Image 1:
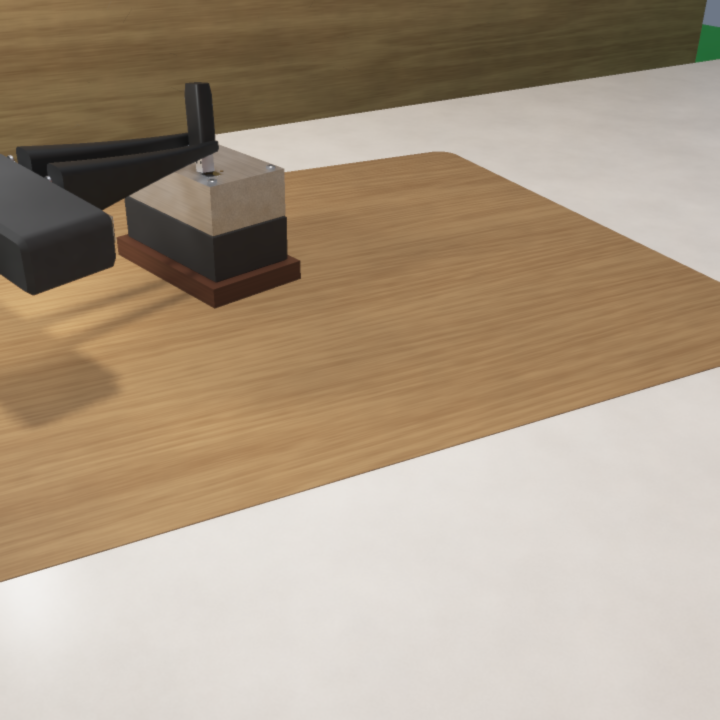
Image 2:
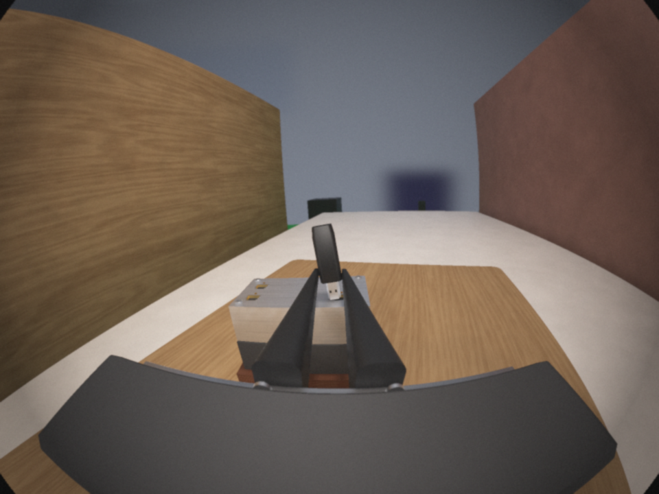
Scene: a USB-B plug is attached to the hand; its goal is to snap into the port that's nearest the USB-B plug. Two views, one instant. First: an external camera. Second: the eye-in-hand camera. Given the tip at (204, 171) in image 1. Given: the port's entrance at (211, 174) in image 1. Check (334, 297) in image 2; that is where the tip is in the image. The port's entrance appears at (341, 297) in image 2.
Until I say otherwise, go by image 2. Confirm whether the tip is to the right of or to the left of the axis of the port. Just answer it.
Left
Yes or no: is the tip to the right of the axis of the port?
No
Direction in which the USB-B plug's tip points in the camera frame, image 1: [0.02, 0.92, 0.38]
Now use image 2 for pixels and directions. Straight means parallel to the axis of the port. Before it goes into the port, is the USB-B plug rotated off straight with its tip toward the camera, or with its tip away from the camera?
It's rotated with its tip toward the camera.
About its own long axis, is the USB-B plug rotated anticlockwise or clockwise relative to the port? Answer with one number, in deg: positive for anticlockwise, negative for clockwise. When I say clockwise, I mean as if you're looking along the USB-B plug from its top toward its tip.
3
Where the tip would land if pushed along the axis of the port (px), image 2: (334, 298)
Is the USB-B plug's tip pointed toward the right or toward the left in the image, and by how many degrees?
Toward the right, 7°
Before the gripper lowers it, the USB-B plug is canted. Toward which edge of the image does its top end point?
Left
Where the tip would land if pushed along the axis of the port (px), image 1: (204, 172)
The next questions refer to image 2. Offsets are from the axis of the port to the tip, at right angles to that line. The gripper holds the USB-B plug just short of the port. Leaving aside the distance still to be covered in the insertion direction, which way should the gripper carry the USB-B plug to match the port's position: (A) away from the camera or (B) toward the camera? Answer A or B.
A
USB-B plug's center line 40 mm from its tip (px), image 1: (198, 97)
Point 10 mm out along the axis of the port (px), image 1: (210, 156)
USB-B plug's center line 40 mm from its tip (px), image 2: (323, 237)
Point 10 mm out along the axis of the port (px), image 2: (340, 283)
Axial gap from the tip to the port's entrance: 0.8 mm
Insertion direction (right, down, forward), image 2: [0.06, 0.97, 0.25]
